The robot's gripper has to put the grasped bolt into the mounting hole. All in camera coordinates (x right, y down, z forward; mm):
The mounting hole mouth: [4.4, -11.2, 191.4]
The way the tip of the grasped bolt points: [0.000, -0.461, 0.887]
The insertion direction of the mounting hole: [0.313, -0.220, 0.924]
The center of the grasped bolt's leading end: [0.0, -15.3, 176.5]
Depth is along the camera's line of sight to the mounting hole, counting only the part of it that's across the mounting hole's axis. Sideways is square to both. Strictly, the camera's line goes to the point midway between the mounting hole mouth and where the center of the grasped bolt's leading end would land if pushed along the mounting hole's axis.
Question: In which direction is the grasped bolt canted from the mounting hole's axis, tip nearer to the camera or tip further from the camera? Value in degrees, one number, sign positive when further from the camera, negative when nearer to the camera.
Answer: +9
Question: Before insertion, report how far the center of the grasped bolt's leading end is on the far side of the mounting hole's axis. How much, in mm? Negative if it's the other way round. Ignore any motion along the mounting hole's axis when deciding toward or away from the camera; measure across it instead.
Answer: -3.7
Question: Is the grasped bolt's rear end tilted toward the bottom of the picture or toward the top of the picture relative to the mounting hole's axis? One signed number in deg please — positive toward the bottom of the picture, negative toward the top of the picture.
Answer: +21
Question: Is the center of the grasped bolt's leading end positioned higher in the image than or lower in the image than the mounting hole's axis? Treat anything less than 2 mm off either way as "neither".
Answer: higher
